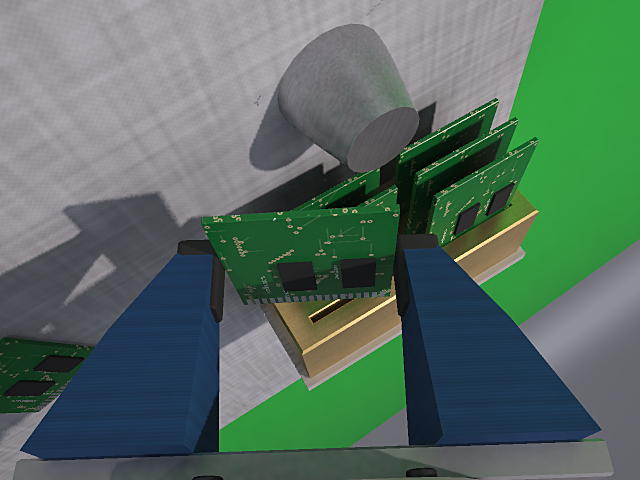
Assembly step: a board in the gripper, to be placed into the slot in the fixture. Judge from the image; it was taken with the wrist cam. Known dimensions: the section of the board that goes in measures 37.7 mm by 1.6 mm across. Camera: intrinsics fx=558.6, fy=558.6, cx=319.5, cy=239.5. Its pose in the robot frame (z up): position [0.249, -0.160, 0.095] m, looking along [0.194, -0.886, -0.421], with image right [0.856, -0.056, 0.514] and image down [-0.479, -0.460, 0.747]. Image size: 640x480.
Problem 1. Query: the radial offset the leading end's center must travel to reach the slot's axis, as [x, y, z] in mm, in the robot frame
[19.6, 0.2, -10.1]
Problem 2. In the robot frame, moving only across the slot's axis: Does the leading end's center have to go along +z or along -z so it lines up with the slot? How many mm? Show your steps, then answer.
Move right ≈ 12.9 mm, along [0.89, 0.01, 0.46]
Move to the far side ≈ 17.9 mm, along [0.46, 0.01, -0.89]
z: 12.9 × 0.46 + 17.9 × -0.89 = -10.0 mm
Answer: -z, 10.0 mm
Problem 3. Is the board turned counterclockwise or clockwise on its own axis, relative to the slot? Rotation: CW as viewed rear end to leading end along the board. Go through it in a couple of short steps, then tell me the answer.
Across its leading end, its midline runs from (244, 302) to (389, 293)
Matched to the slot, that would run from (252, 335) to (377, 262)
So it's rolled about 29° clockwise
Answer: Clockwise
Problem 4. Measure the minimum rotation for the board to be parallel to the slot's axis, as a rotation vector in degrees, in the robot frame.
[0, 0, 0]
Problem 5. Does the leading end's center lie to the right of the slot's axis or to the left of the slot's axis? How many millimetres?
Left, 12.9 mm
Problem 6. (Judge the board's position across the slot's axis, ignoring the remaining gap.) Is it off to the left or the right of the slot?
left
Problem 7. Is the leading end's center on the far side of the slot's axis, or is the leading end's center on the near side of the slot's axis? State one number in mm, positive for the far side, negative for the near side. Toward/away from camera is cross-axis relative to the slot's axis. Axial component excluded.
-17.9
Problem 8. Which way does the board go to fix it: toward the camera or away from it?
Away from the camera, 17.9 mm.
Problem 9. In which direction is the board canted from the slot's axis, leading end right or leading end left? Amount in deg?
0°
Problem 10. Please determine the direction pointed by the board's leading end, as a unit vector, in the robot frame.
[0.01, -1.00, 0.00]
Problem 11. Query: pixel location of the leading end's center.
(316, 298)
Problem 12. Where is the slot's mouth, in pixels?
(359, 291)
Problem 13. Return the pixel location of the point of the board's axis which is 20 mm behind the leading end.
(310, 266)
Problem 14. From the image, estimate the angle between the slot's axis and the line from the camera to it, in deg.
22°
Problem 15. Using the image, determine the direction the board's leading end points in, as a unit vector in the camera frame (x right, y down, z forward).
[0.07, 0.45, 0.89]
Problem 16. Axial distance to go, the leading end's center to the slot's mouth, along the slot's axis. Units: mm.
42.9 mm
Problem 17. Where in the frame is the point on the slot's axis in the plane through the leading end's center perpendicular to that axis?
(359, 232)
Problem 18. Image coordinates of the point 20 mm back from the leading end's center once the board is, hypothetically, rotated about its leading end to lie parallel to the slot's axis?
(310, 266)
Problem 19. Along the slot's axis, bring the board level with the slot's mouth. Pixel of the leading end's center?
(326, 345)
